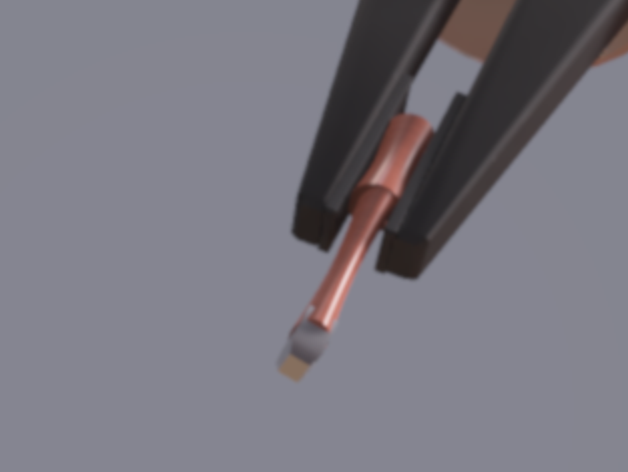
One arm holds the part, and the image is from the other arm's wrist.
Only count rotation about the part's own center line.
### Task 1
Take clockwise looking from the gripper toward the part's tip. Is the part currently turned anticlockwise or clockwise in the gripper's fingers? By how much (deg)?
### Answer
Anticlockwise, 16°
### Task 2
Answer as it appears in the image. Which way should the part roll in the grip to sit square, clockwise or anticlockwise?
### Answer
Anticlockwise
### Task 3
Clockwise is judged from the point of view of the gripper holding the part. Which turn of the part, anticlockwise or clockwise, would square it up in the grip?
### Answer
Clockwise
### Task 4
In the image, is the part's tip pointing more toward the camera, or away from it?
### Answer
Toward
